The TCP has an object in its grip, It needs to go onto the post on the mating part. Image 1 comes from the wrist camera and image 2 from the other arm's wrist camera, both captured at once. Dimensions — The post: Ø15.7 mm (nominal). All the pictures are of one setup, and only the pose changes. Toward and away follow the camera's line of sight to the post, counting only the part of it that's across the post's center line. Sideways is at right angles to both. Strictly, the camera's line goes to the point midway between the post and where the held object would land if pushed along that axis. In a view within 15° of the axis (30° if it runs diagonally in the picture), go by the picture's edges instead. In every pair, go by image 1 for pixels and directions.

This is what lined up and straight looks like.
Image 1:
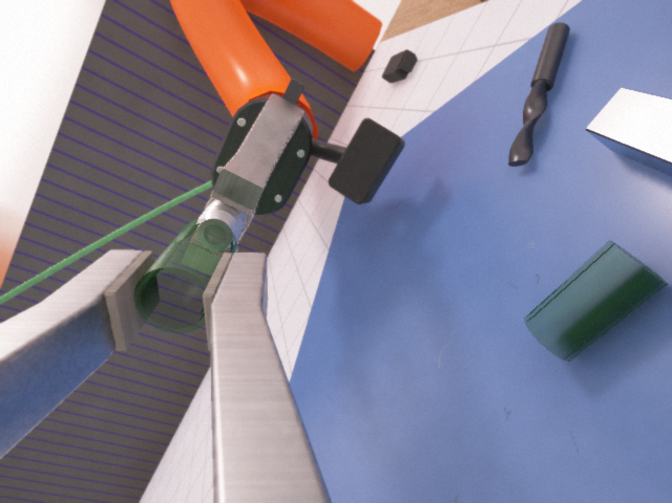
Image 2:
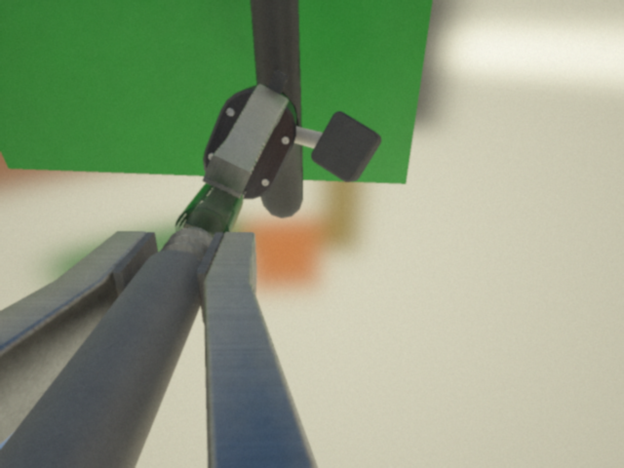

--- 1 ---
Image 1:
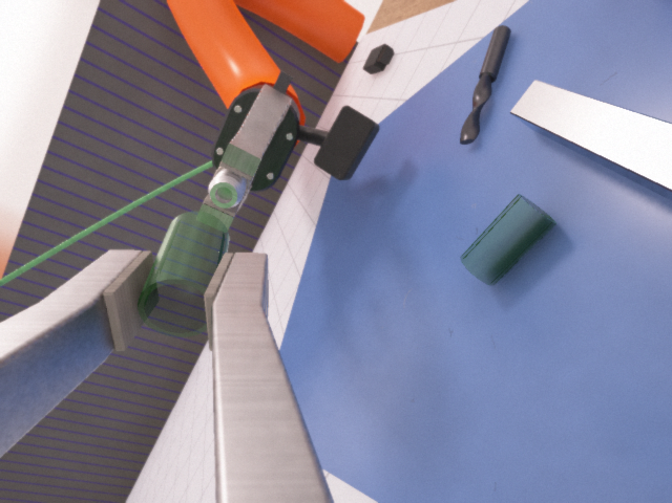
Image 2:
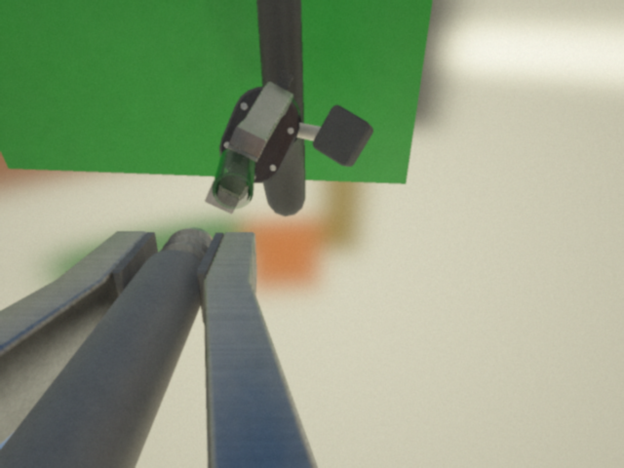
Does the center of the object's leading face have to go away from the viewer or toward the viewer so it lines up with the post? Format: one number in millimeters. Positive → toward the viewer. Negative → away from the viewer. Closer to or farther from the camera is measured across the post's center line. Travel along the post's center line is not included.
-3.5
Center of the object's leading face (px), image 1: [199, 236]
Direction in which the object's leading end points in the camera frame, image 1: [-0.14, -0.54, 0.83]

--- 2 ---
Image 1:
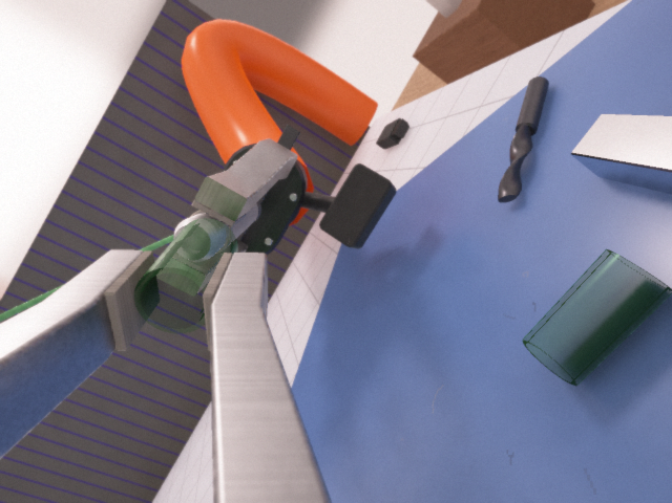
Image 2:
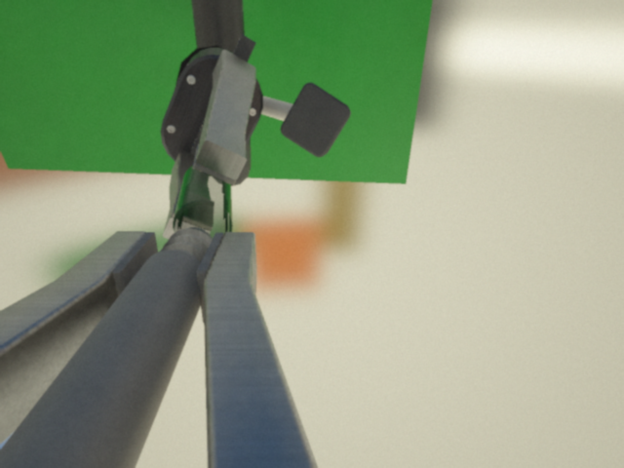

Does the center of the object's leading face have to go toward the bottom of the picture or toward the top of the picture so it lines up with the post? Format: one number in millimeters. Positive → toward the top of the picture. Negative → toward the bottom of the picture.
0.5
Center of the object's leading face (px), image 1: [208, 245]
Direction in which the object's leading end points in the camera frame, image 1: [-0.05, -0.40, 0.91]
